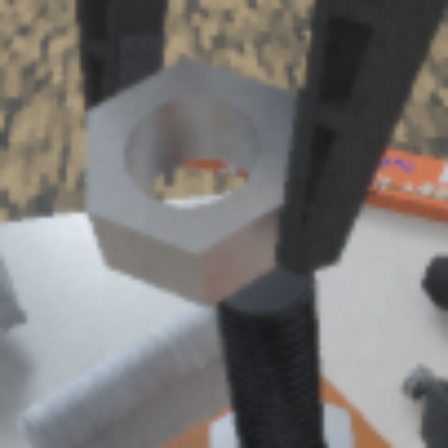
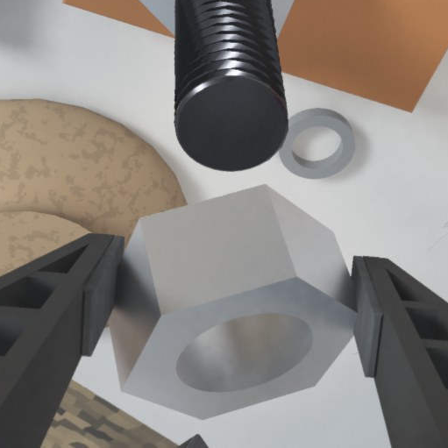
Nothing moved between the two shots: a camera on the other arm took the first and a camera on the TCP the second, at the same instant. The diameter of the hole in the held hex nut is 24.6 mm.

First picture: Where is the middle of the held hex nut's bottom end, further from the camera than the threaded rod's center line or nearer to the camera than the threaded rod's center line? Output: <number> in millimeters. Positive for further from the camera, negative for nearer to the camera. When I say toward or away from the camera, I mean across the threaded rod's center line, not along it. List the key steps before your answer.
The first picture: leading end at [201, 209], threaded rod at [262, 276]
The second picture: leading end at [219, 262], threaded rod at [232, 127]
Let g be the gap along the axis, d the offset away from the first picture's camera, and s the offset to the right in the first picture
s ≈ -10.6 mm
In the first picture it looks 14.5 mm out along the axis: 0.71 g + 0.71 d + 0.02 s = 14.5
In the second picture it looks 25.0 mm out along the axis: 0.55 g - 0.64 d - 0.53 s = 25.0
Solving: g = 27.4 mm, d = -6.7 mm
Answer: -6.7
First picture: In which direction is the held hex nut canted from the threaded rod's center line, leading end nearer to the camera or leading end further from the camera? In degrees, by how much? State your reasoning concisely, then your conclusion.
Leading end at [201, 209]
20 mm back along its center line: [191, 150]
If it were straight, that would be at [189, 128]
The difference has a component of 18.1 px nearer to the camera
At about 3.28 px/mm, that's 18.1 / 3.28 = 5.5 mm
Its rear end leans asin(5.5 / 20) = 16° that way, so its leading end points further from the camera
Answer: Further, 16°
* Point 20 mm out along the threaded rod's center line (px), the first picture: [254, 208]
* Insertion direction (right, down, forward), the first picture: [0.06, 0.67, 0.74]
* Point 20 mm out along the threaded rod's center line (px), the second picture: [236, 187]
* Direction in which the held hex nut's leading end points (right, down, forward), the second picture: [-0.28, -0.75, 0.60]
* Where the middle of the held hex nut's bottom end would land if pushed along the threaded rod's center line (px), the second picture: [216, 175]
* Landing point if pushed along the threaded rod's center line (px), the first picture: [217, 304]
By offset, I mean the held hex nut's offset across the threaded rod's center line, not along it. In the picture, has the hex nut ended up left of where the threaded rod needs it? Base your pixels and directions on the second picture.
Yes
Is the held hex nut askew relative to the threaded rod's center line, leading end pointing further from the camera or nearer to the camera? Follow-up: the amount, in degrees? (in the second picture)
Nearer, 12°
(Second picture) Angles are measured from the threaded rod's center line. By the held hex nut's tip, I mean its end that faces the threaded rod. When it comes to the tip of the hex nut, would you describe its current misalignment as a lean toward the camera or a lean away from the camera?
Toward
